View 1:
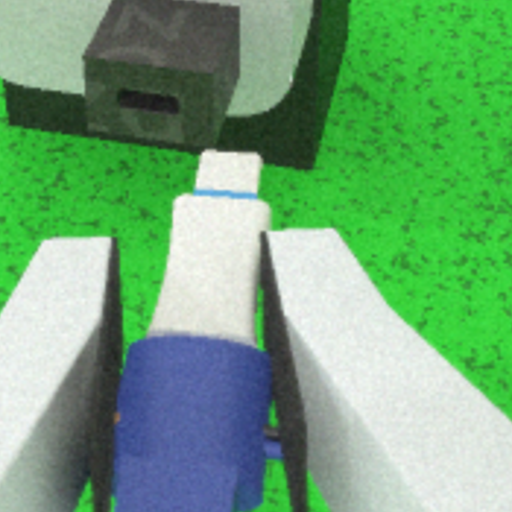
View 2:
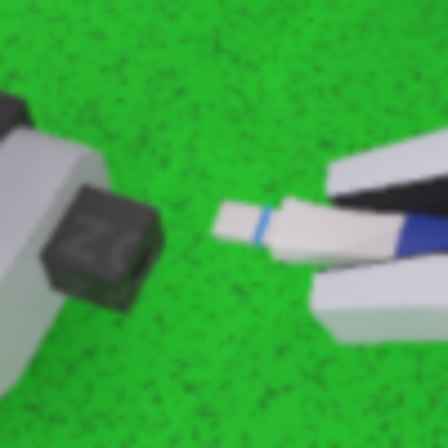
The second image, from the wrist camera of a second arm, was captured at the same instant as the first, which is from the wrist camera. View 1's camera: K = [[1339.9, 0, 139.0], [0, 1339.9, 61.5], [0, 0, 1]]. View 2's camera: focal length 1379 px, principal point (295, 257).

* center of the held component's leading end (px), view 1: (231, 159)
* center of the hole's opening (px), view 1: (148, 102)
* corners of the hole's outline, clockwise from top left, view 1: (118, 89), (178, 97), (179, 115), (119, 107)
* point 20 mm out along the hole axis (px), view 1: (96, 219)
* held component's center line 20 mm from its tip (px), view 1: (212, 282)
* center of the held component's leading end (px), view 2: (219, 220)
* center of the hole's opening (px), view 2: (142, 262)
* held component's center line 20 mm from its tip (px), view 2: (338, 238)
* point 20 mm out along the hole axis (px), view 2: (256, 300)
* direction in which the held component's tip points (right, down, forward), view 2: [-0.95, -0.15, 0.26]
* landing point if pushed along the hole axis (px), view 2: (172, 205)
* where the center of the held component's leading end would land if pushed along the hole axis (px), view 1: (247, 111)
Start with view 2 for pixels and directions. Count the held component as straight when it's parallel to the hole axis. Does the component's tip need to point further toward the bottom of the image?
No
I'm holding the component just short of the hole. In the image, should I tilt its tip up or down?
Up
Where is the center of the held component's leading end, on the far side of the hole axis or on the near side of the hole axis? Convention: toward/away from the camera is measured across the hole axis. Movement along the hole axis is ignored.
far side
